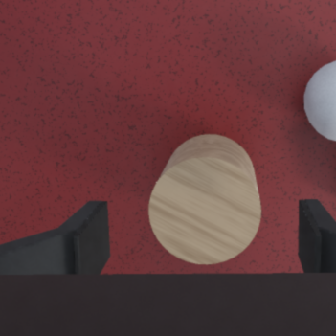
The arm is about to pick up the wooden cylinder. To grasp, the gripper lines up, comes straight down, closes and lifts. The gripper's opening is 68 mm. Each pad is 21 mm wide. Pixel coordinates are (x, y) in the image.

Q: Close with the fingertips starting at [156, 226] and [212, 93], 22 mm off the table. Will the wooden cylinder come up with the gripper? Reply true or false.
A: true
